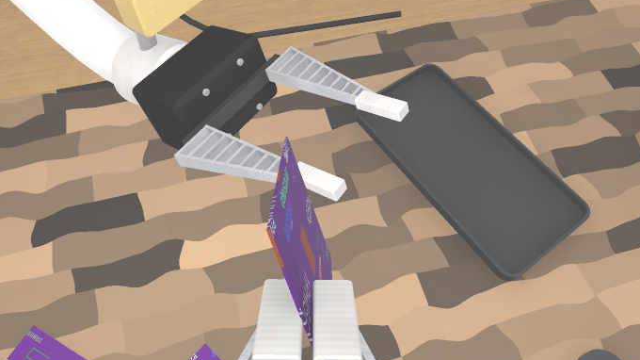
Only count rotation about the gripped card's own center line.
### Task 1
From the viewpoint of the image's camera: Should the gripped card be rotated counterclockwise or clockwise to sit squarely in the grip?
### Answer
Clockwise
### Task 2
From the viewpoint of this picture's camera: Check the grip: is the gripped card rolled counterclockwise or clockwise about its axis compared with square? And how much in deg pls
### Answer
20 degrees counterclockwise
